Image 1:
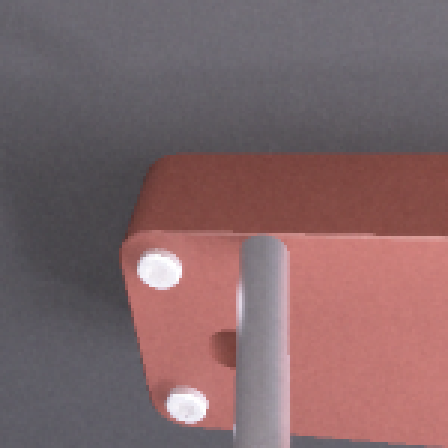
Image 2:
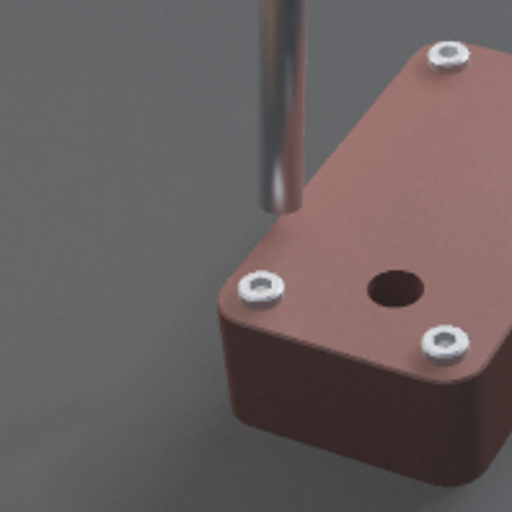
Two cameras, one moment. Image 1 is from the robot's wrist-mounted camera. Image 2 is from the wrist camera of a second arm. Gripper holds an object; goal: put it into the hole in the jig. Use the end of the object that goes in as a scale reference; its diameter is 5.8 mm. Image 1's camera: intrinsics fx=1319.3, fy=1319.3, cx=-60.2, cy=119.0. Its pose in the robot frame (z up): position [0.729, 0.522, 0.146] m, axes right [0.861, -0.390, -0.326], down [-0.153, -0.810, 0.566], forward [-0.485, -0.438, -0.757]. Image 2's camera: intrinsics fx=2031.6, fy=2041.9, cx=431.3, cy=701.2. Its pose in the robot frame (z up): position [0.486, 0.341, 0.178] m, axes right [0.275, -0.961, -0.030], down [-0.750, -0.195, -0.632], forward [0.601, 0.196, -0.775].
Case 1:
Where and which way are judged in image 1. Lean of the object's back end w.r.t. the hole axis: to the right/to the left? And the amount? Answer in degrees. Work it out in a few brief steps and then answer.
Tip at [263, 252]
20 mm back along its center line: [262, 373]
If it were straight, that would be at [238, 367]
The difference has a component of 24.8 px to the right
At about 9.31 px/mm, that's 24.8 / 9.31 = 2.7 mm
Its back end leans asin(2.7 / 20) = 8° that way, so its tip points to the left
Answer: right, 8 deg

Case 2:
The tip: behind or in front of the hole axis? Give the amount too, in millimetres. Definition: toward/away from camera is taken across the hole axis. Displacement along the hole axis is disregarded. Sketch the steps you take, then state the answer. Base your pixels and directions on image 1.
Image 1: tip at [263, 252], hole at [233, 349]
Image 2: tip at [280, 202], hole at [395, 288]
Let g be the gap along the axis, d the offset away from image 1's camera, and s the offset to the right in image 1
s ≈ 1.0 mm
In image 1 it looks -12.4 mm out along the axis: 0.71 g + 0.7 d = -12.4
In image 2 it looks 11.4 mm out along the axis: 0.77 g - 0.44 d + 0.46 s = 11.4
Solving: g = 2.6 mm, d = -20.3 mm
Answer: in front, 20.3 mm

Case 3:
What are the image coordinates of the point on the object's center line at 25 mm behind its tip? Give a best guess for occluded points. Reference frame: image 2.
[281, 13]

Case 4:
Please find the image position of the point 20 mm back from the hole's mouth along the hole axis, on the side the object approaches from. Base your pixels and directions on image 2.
[388, 150]

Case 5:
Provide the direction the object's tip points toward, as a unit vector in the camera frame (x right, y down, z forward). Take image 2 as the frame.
[-0.06, 0.70, 0.71]

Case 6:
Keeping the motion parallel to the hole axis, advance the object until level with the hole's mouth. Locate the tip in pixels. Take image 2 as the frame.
[281, 219]

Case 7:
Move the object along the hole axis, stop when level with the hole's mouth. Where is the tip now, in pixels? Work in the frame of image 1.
[266, 239]

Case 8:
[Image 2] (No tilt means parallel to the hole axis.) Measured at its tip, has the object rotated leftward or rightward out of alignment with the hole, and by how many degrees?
Leftward, 6°

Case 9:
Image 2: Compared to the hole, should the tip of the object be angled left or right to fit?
Right.
